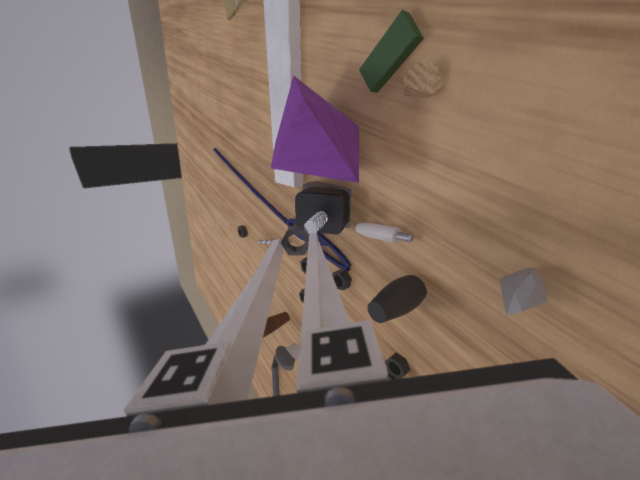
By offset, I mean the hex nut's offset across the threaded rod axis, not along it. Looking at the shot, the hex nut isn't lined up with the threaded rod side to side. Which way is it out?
Left
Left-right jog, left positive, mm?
-2 mm
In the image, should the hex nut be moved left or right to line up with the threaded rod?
Right
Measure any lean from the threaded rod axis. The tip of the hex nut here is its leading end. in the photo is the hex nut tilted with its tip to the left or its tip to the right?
left
